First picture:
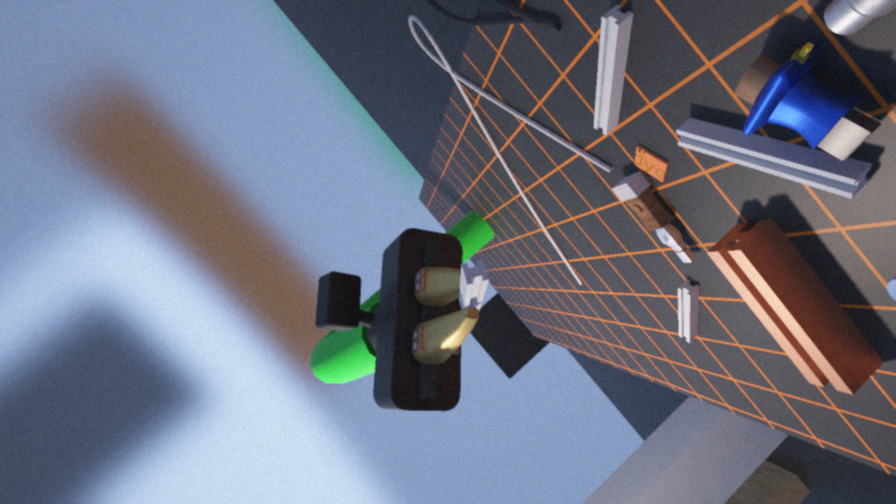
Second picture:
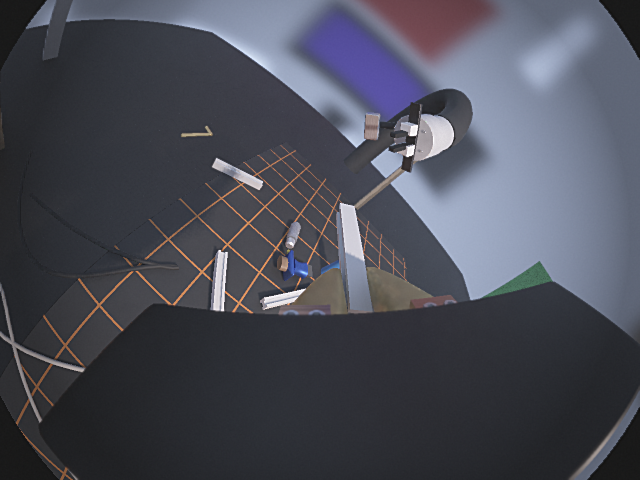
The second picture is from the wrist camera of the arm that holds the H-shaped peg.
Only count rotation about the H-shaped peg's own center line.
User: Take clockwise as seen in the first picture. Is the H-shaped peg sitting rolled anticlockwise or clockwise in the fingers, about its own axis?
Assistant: anticlockwise

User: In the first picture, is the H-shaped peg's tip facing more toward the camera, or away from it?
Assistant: toward

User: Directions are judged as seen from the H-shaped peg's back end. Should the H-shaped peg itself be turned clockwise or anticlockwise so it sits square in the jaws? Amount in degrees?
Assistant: anticlockwise, 16°
